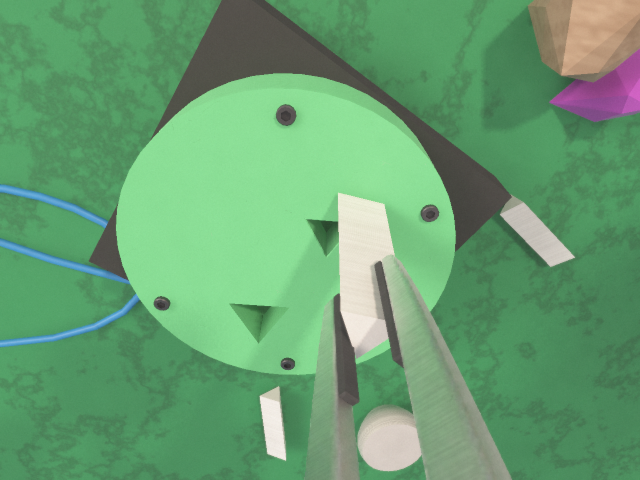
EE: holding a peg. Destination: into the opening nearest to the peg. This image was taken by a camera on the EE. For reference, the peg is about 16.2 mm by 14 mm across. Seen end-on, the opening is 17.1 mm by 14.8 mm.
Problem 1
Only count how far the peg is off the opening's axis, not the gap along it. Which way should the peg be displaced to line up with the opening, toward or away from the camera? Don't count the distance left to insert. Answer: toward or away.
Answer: away
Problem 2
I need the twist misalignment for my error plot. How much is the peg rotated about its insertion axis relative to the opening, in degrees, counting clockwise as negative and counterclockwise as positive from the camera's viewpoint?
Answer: -10°
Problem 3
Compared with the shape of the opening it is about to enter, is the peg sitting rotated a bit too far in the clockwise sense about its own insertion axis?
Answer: Yes
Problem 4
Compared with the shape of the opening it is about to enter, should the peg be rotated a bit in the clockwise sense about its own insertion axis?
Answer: No
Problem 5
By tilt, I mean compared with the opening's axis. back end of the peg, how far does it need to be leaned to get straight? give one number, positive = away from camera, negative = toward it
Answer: -2°
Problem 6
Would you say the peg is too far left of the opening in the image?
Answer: No
